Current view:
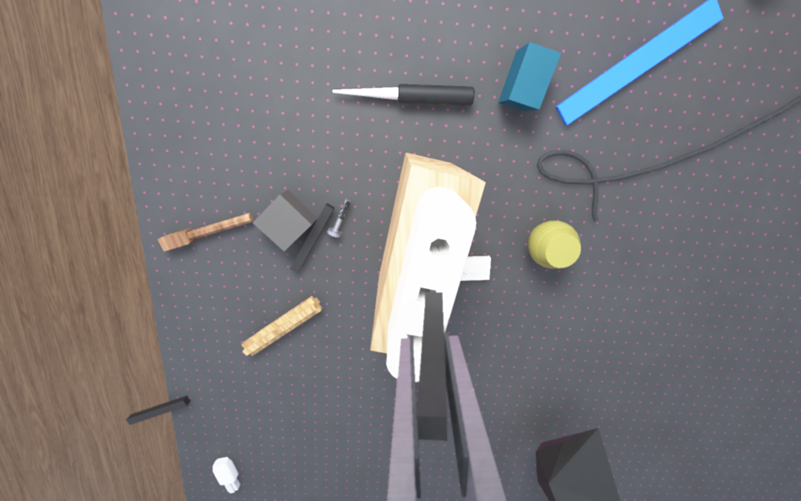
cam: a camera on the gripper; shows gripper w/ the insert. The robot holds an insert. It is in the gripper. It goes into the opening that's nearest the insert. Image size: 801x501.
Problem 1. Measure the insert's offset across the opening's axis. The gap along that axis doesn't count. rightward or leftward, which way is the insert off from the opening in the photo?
rightward
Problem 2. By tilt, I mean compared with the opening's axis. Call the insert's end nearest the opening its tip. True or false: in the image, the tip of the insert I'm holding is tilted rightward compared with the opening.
True
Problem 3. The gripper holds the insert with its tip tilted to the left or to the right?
The tip is tilted to the right.
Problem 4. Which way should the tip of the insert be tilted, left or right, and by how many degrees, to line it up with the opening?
Left, 6.4 degrees
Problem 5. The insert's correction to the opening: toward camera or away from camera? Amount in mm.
Away from camera, 4.4 mm.
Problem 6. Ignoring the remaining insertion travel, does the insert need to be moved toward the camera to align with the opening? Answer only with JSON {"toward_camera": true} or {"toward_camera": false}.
{"toward_camera": false}
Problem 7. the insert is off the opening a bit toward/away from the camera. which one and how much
toward, 4.4 mm
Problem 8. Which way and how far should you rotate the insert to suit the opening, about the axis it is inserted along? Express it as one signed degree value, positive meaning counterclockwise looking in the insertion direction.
-15.5°
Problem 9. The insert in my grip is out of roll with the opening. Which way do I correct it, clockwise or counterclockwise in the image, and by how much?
Clockwise, by 15.5°.
